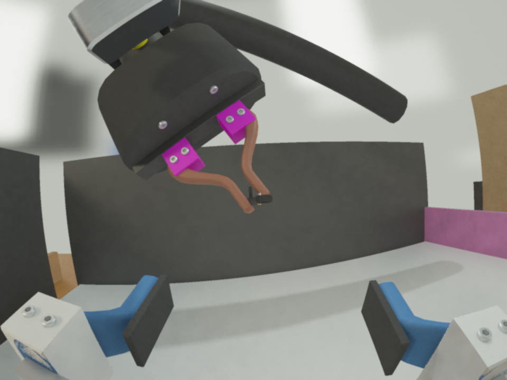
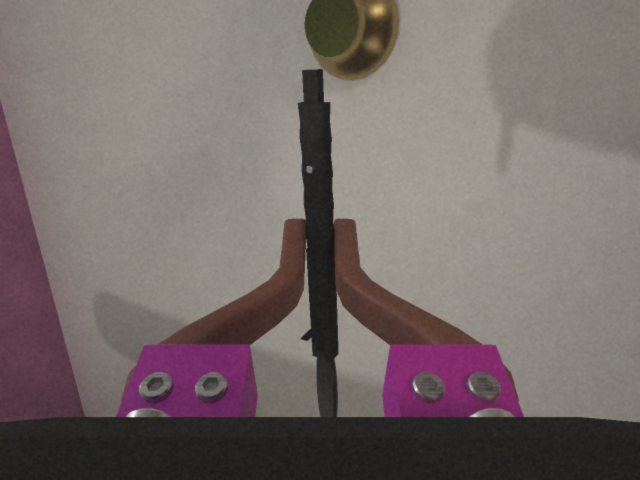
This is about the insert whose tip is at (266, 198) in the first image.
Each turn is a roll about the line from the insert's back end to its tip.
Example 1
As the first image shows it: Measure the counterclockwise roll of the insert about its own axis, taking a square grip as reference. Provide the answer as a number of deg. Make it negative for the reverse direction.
-31.6
